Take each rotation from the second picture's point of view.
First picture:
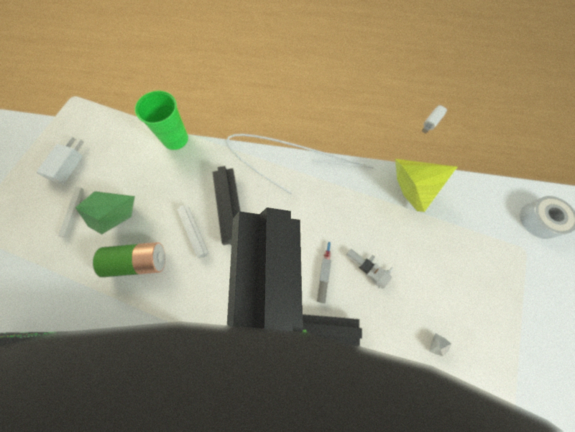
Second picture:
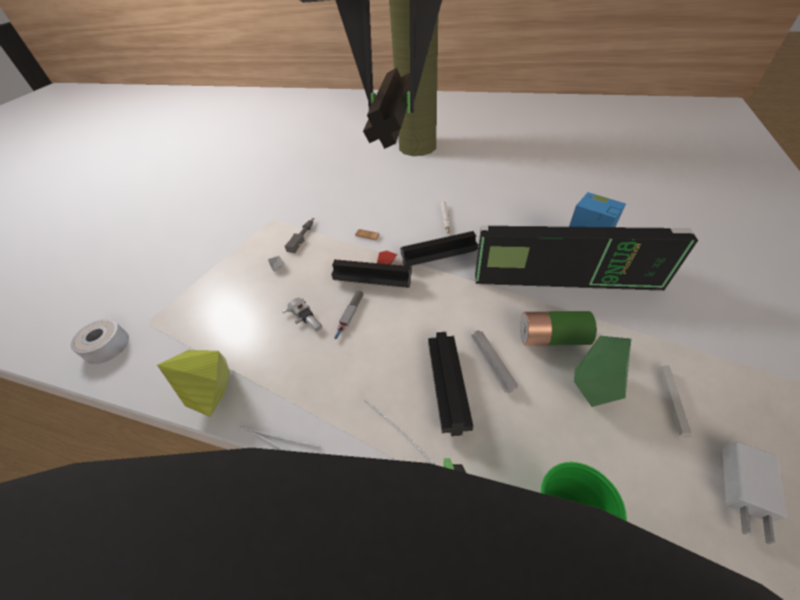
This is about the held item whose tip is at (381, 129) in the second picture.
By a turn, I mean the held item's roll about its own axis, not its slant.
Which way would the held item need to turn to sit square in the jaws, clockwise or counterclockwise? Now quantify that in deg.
Clockwise, 23°

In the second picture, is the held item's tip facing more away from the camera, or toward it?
Toward

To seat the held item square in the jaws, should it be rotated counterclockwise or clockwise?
Clockwise
